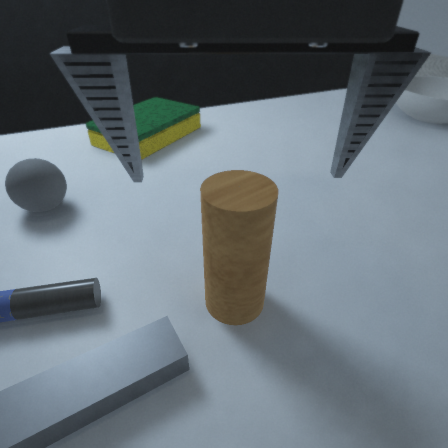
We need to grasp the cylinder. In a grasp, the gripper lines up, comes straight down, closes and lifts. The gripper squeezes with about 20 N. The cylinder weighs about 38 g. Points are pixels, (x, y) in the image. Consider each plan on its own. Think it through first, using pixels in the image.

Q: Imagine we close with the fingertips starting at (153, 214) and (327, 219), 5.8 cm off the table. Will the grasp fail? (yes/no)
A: Way in: clear.
The fingers overlap it by 1.5 cm from their tips.
Width at the pads: 3.2 cm
Once gripped, the pads press on it head-on.
Weight: about 38 g
Center of mass: (236, 252), 0.1 cm horizontally from the middle of where it's gripped
The pads can hold that.
Answer: no

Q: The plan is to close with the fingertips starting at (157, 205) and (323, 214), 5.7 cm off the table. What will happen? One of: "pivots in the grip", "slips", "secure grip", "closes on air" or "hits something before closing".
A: Way in: clear.
The fingers overlap it by 1.6 cm from their tips.
Width at the pads: 3.1 cm
Once gripped, the pads press on it about 15° from head-on.
Weight: about 38 g
Center of mass: (236, 252), 0.8 cm horizontally from the middle of where it's gripped
The pads can hold that.
Answer: secure grip
